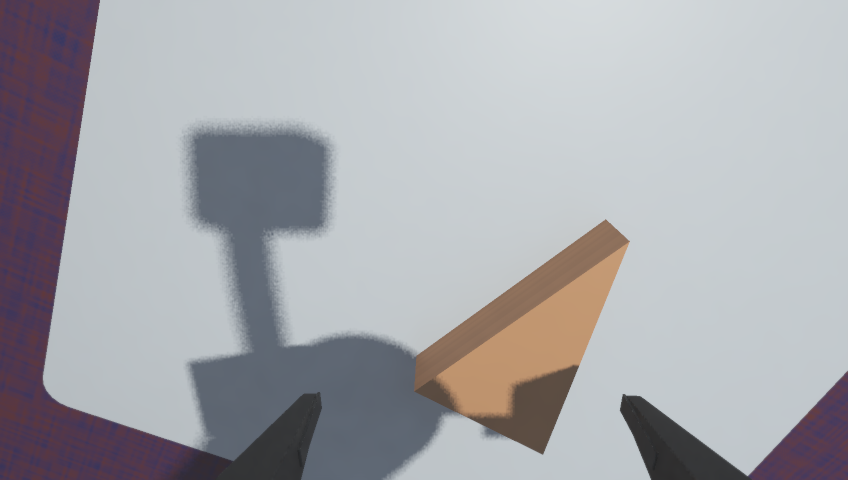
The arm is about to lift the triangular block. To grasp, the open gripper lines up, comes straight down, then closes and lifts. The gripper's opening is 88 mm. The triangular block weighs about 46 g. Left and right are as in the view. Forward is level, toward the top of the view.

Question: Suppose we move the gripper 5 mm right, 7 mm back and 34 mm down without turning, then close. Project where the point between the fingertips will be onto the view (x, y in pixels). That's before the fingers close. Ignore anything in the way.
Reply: (477, 353)

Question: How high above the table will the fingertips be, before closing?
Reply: 12 mm

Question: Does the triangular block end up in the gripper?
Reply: Yes.

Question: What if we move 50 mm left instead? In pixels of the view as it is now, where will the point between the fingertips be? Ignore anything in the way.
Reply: (301, 398)

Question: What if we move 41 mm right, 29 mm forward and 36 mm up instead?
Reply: (697, 412)
